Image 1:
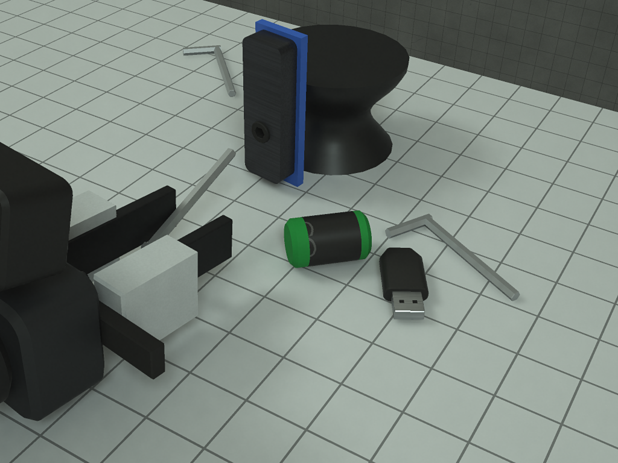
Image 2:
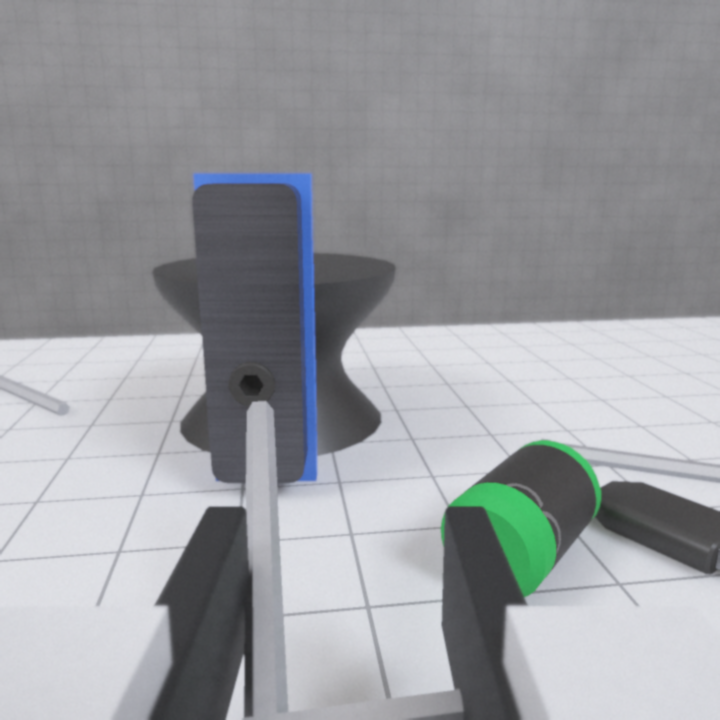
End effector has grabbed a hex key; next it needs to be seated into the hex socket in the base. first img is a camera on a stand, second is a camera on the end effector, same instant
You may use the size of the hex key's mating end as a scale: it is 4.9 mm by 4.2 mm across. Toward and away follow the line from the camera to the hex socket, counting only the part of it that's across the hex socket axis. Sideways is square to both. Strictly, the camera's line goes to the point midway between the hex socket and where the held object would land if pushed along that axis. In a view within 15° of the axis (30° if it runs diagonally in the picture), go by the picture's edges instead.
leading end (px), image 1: x=231, y=151
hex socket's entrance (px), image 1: x=259, y=132
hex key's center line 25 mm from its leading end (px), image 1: x=199, y=189
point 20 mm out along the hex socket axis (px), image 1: x=229, y=149
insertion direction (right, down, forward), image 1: [0.62, -0.46, 0.63]
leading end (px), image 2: x=260, y=410
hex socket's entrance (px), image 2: x=251, y=385
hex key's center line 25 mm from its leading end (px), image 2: x=262, y=502
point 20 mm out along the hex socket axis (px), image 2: x=234, y=418
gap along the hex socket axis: 25 mm
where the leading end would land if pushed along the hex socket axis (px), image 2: x=277, y=370
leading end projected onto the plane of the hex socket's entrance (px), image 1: x=269, y=130
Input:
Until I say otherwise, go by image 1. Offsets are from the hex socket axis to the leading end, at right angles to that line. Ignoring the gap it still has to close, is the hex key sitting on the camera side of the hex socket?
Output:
Yes
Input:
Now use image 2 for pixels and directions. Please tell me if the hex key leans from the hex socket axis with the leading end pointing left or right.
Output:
left
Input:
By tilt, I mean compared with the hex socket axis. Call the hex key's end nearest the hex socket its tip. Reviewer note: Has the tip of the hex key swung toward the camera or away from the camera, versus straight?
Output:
The tip has swung 9° toward the camera.
